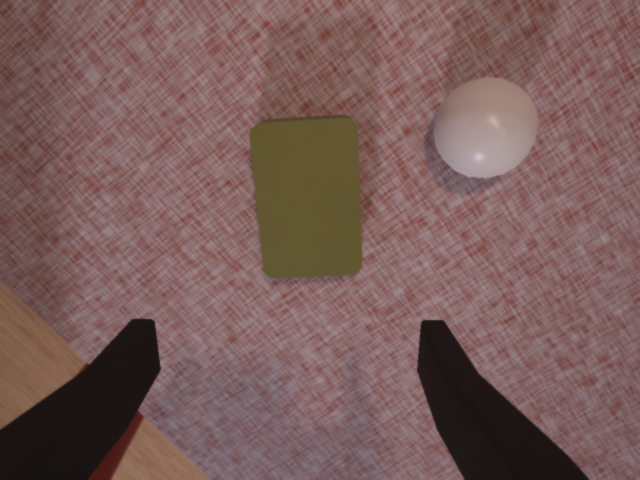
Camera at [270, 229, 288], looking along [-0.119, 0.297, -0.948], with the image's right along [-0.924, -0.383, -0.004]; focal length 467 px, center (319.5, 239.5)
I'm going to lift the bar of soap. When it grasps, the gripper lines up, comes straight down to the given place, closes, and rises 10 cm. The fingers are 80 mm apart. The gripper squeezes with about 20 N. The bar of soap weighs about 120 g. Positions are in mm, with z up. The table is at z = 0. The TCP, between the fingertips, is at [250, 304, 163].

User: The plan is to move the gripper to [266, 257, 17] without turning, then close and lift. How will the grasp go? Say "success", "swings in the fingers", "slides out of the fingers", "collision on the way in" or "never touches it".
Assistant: success
